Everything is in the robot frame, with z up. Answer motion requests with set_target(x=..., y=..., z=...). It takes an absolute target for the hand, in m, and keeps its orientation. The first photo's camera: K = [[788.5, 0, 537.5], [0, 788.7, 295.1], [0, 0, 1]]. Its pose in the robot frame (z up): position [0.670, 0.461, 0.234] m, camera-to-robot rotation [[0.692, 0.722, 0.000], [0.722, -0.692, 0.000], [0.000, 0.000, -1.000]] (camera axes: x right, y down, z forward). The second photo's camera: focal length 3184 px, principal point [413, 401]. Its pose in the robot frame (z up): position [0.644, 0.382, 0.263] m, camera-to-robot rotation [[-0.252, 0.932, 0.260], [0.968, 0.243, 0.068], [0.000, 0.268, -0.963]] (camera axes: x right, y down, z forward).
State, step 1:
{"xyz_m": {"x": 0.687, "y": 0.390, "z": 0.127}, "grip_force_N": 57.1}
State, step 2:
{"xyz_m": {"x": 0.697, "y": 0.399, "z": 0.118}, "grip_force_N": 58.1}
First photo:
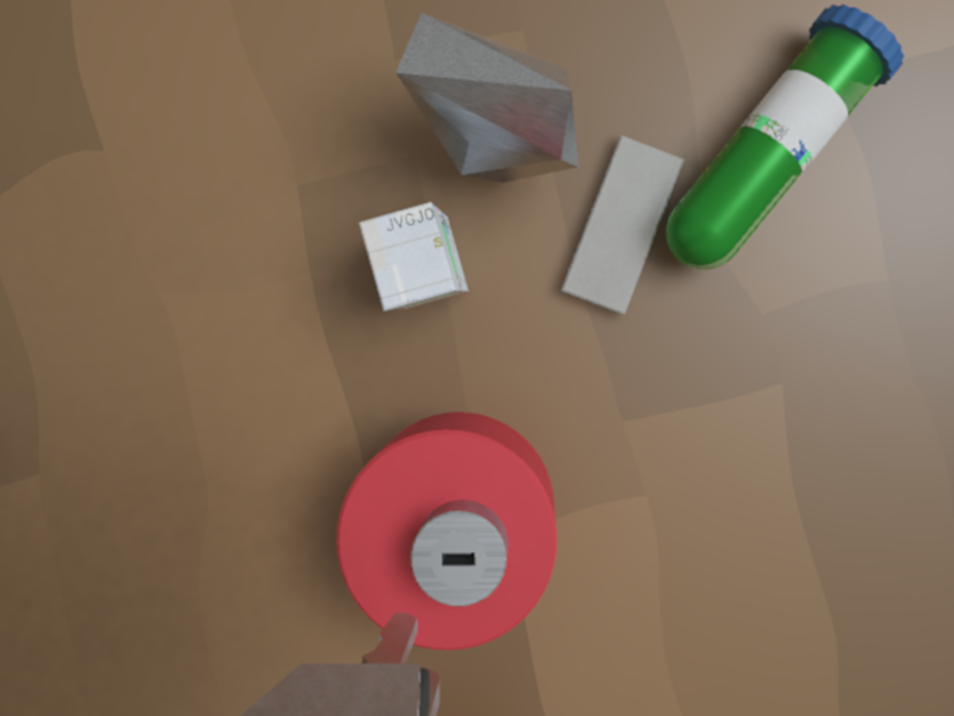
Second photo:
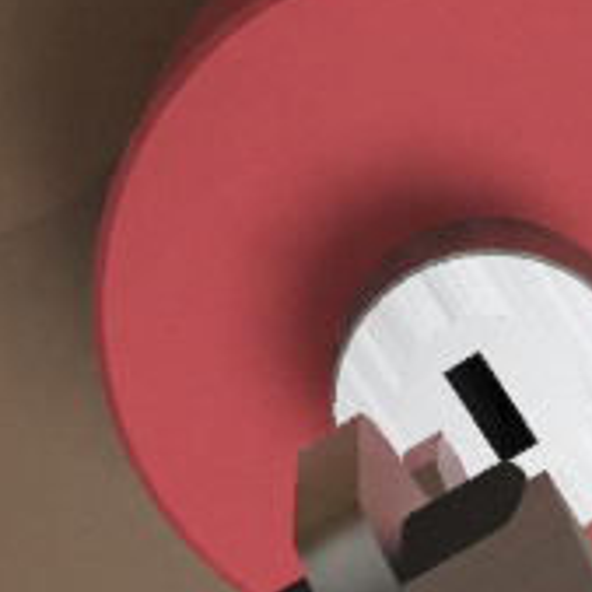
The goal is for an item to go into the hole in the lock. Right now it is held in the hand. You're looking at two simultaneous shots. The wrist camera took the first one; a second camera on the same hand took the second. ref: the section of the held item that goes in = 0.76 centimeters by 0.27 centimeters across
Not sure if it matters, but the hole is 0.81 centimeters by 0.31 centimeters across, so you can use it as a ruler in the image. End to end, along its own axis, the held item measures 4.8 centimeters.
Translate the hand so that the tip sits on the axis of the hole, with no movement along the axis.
set_target(x=0.702, y=0.405, z=0.118)
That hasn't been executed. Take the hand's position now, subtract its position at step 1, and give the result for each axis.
{"x": 0.010, "y": 0.009, "z": -0.009}
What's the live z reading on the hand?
0.118 m
